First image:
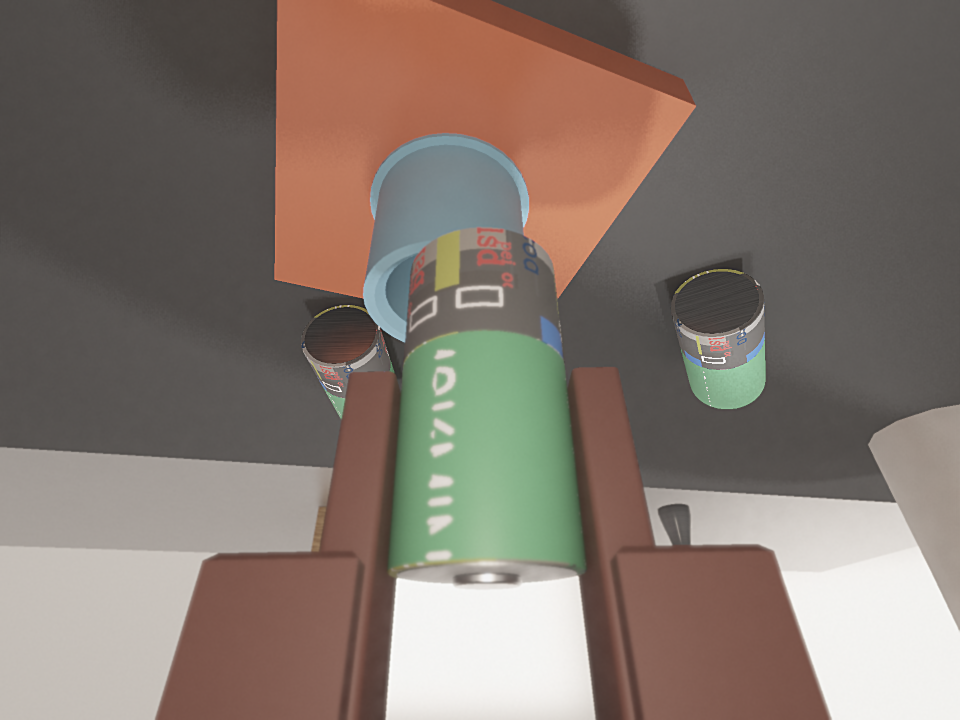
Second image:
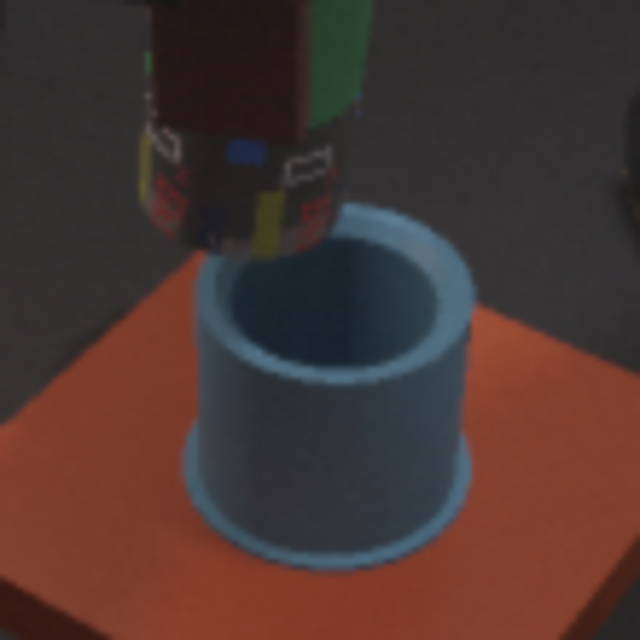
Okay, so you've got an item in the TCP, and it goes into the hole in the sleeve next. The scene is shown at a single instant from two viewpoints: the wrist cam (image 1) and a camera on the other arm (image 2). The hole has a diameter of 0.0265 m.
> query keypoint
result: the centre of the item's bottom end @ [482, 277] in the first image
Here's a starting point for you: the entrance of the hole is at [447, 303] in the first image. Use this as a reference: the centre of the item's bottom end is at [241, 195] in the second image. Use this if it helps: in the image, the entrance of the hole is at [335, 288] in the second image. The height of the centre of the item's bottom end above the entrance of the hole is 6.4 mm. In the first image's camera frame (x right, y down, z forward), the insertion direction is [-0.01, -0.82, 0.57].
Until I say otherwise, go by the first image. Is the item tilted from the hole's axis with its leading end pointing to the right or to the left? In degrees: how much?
0°
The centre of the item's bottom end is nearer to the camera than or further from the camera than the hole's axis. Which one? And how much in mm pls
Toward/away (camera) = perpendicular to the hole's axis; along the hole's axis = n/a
Nearer, 14.5 mm
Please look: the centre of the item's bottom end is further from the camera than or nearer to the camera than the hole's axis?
Nearer
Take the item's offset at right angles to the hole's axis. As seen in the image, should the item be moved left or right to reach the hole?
Left
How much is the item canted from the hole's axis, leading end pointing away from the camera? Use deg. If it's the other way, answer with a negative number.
-5
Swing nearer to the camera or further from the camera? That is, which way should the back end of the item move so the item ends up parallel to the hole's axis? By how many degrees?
Nearer, 5°
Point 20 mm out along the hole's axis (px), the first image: [444, 383]
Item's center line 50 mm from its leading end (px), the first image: [486, 576]
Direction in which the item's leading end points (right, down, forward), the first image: [-0.01, -0.87, 0.49]
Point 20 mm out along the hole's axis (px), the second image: [340, 161]
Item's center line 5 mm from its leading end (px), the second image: [245, 164]
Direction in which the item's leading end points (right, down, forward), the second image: [-0.08, 0.69, 0.72]
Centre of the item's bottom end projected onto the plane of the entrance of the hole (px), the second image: [241, 234]
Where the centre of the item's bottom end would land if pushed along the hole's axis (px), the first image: [481, 253]
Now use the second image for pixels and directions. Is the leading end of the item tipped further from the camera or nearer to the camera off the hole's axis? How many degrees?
Further, 1°
